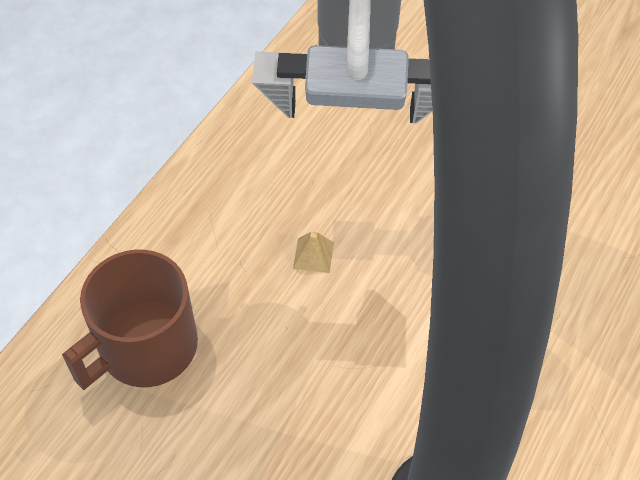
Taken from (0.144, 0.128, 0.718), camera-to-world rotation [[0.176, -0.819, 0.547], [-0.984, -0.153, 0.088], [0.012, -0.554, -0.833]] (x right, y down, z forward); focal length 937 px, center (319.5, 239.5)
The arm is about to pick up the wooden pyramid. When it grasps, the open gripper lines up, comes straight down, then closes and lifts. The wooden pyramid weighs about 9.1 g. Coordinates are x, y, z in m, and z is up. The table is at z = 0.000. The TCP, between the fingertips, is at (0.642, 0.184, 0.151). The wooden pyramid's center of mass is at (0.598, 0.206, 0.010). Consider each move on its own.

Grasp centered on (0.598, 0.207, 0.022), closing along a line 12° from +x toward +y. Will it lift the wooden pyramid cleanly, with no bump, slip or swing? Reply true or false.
true

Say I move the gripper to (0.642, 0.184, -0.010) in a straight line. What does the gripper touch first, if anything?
The table

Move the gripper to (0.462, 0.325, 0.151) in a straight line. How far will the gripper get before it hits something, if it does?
All the way

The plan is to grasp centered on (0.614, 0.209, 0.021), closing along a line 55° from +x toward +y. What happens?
It slips out as the fingers close.

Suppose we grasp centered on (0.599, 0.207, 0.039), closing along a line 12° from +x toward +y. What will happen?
The fingers miss it, and close on air.

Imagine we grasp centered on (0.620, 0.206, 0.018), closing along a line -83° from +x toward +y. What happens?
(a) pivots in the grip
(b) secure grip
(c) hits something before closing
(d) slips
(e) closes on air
e

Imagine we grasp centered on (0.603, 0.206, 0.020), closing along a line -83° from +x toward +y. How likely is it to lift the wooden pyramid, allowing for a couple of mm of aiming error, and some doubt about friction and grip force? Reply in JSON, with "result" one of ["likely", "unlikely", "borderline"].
{"result": "likely"}

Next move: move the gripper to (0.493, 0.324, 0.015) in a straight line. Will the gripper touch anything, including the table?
Yes

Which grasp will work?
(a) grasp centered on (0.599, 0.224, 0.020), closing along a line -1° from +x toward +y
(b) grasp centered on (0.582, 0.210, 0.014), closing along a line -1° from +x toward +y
(b)

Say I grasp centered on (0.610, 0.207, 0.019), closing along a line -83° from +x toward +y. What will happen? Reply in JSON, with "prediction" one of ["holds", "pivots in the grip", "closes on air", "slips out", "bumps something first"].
{"prediction": "holds"}
